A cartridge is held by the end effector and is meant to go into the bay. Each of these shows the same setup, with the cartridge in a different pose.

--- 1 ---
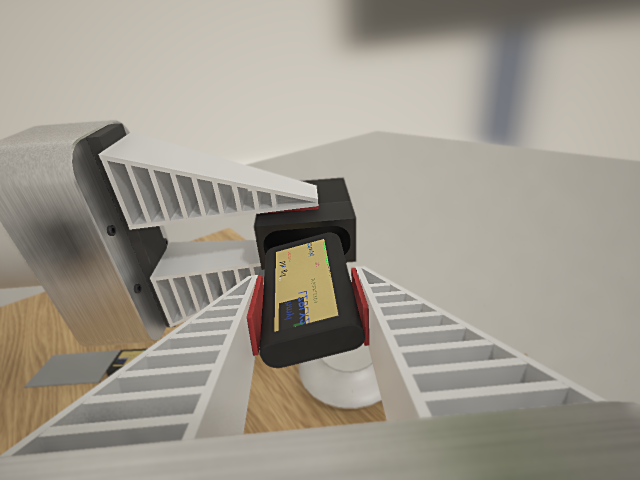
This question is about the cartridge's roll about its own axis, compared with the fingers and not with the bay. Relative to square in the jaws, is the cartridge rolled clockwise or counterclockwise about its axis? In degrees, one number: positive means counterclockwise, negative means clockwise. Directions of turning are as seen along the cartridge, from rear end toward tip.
11.5

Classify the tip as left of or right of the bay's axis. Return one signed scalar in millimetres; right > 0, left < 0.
-1.9

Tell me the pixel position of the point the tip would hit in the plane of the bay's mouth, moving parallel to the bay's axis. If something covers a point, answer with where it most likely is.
(303, 248)

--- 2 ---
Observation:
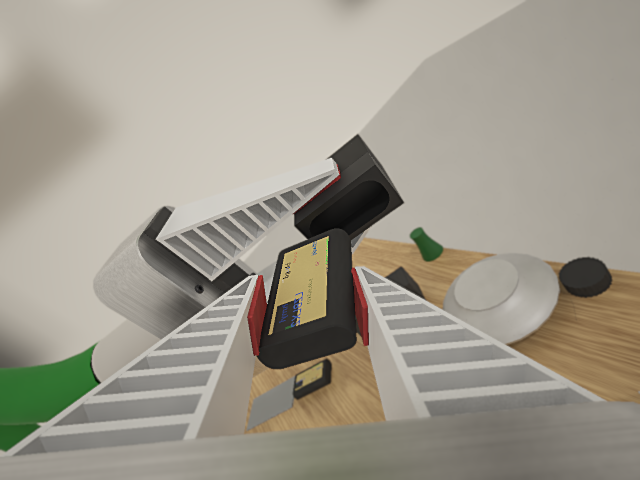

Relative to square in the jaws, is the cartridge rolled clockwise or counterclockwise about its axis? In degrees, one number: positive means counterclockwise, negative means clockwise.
24.5

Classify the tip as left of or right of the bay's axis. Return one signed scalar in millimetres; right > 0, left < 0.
-19.2

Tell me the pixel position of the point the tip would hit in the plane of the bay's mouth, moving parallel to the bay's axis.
(313, 240)
